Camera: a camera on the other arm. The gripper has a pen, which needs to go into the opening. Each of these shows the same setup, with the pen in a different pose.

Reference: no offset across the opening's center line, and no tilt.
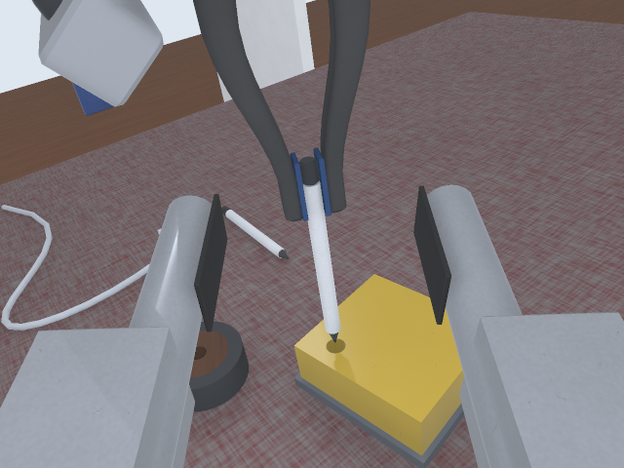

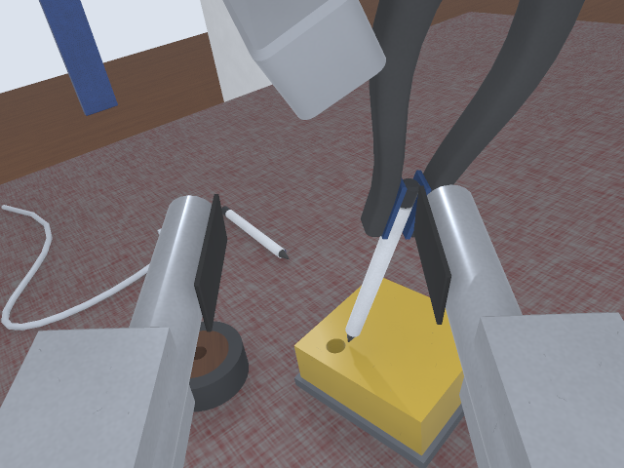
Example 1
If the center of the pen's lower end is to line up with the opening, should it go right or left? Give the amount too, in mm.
6.5 mm left

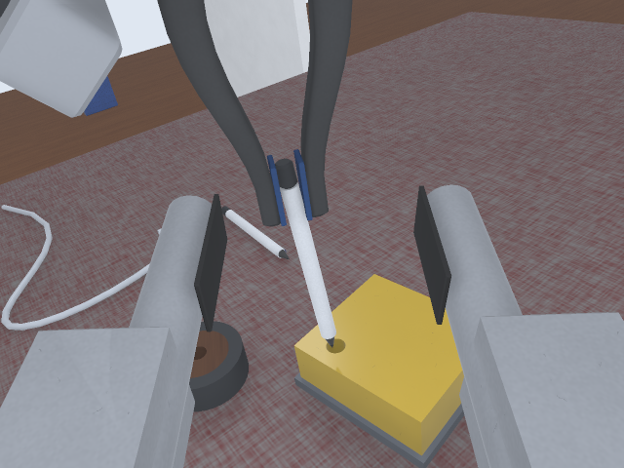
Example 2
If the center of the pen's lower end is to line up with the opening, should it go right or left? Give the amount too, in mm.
1.7 mm right
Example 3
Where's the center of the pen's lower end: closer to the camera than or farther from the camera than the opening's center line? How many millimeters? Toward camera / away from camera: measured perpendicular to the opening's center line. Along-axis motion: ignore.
7.1 mm closer

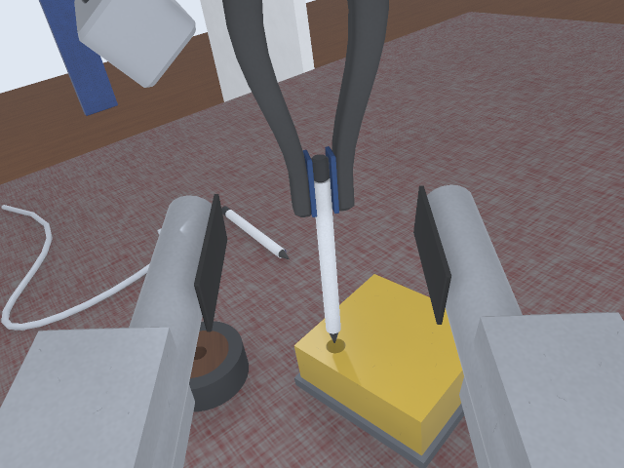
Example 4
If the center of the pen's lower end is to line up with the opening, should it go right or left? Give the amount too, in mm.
0.3 mm right
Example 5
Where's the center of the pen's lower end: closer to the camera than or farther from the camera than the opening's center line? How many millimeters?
2.0 mm farther

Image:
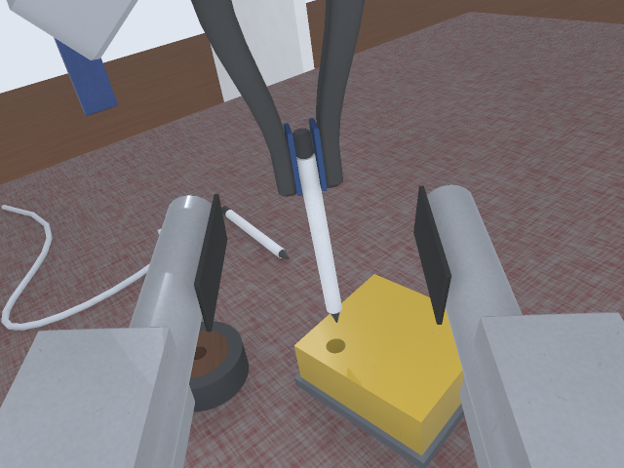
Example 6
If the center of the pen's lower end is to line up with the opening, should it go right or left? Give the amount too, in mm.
2.3 mm left
